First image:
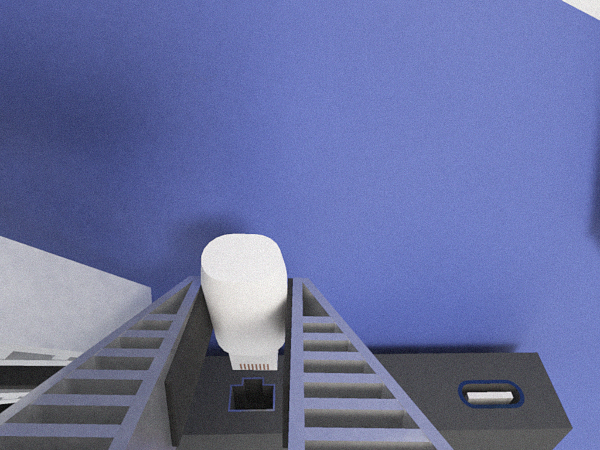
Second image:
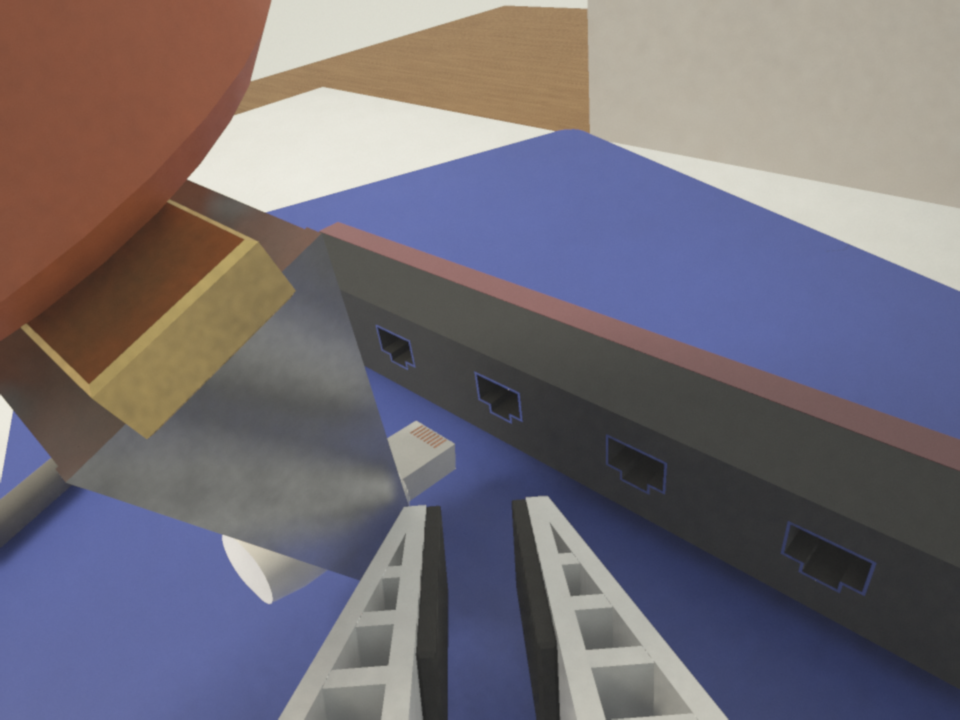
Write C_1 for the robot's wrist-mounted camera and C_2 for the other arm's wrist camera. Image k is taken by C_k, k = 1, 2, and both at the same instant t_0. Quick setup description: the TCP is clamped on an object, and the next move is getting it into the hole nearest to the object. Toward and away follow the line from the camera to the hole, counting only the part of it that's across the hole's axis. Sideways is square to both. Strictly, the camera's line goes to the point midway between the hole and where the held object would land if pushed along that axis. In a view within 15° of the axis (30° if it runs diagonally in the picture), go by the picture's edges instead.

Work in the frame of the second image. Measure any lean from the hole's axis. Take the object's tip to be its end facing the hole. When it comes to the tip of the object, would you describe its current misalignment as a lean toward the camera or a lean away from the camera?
Away
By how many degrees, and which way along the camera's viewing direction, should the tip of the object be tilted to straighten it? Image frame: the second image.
6° toward the camera
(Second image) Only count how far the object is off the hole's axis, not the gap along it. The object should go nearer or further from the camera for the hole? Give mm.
Nearer, 3 mm.
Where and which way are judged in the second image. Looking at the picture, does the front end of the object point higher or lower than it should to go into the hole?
lower
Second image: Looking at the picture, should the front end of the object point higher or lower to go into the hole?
higher
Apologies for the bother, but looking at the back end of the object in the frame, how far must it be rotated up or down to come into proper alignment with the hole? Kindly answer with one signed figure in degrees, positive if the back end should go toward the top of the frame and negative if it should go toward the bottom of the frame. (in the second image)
-4°
